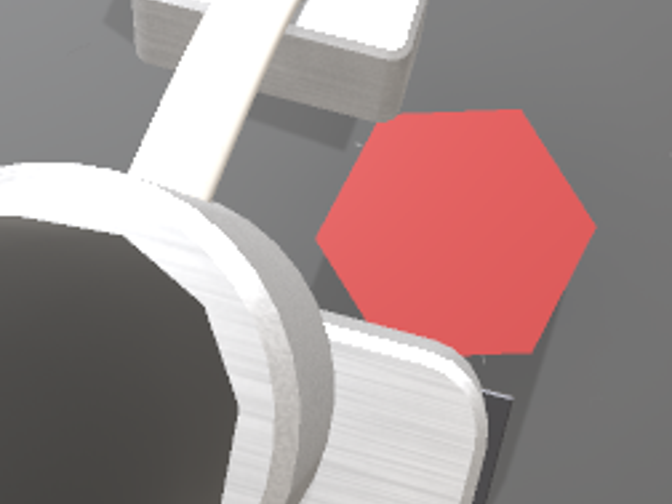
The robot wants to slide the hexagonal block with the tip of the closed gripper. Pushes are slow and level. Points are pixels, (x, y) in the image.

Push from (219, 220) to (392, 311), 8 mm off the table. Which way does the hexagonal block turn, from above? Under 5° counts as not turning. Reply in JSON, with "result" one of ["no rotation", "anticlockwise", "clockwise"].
{"result": "anticlockwise"}

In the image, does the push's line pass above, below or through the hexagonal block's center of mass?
Below it

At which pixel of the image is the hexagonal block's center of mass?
(456, 234)
